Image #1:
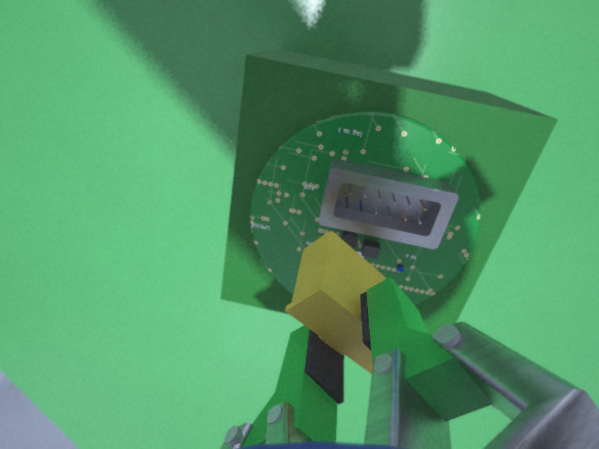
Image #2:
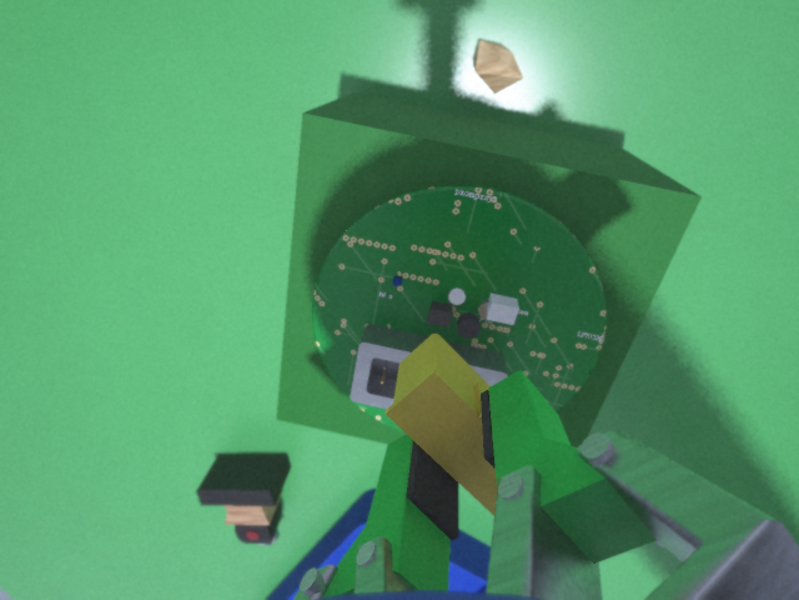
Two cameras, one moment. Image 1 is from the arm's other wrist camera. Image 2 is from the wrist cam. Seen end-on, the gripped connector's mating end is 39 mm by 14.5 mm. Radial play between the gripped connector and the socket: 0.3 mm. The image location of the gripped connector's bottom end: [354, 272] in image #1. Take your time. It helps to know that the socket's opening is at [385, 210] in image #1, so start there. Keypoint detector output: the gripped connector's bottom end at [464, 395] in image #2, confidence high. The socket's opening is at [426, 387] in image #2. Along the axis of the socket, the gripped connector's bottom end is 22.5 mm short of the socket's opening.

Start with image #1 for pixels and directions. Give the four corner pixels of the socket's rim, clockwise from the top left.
[341, 181], [442, 203], [429, 237], [332, 216]

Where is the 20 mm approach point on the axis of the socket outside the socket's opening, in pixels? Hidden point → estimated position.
[391, 233]

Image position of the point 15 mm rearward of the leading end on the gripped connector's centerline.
[352, 304]

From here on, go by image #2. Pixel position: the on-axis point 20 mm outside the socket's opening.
[422, 428]

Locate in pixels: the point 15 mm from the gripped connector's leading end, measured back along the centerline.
[467, 423]

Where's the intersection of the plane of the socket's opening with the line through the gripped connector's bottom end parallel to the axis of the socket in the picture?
[464, 352]

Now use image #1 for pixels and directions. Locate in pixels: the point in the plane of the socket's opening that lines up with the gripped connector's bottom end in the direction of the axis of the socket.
[353, 241]

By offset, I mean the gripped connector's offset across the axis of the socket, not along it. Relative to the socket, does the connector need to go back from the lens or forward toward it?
Forward toward the lens, 12.6 mm.

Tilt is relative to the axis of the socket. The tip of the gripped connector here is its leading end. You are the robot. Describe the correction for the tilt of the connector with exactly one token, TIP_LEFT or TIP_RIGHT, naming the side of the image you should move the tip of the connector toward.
TIP_LEFT

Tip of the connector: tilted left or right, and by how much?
Right by 4°

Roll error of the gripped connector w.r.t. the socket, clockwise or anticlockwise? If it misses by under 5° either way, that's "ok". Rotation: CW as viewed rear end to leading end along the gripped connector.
Clockwise

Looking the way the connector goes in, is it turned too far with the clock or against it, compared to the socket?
With it

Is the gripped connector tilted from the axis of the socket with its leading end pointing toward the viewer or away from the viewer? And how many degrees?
10° toward

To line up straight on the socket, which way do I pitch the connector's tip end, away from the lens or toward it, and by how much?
Away from the lens, 10°

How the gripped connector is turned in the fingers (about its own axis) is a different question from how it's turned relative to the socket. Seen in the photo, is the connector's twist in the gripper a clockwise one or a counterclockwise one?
It's a counterclockwise twist.

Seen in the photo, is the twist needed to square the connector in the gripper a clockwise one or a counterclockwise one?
It's a clockwise twist.

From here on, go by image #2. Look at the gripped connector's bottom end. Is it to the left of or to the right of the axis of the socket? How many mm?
11.7 mm right

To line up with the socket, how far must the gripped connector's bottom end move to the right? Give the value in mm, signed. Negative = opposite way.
-11.7

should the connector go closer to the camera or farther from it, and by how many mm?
farther from the camera, 15.2 mm

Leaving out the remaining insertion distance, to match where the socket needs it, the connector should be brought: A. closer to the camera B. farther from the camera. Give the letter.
B
